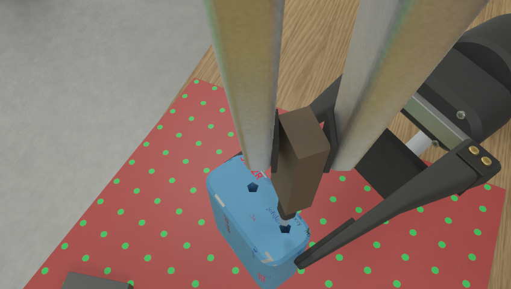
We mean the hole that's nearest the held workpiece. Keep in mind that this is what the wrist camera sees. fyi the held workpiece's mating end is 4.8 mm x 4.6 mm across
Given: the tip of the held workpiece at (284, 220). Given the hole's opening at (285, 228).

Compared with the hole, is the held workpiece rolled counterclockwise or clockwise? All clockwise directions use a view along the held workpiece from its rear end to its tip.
clockwise

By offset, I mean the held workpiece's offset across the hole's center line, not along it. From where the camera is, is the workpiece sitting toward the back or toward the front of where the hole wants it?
back

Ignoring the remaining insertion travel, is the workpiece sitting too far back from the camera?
Yes.

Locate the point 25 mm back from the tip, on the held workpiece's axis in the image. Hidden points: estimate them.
(289, 197)

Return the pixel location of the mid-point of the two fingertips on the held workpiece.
(298, 155)

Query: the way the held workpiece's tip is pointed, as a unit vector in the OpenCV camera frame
[-0.01, 0.50, 0.87]

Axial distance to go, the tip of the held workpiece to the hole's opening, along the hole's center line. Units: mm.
5.9 mm

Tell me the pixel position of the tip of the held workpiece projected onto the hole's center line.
(286, 223)

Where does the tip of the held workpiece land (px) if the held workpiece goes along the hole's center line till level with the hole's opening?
(283, 225)

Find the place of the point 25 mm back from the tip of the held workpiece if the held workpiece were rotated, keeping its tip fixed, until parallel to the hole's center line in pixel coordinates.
(288, 197)
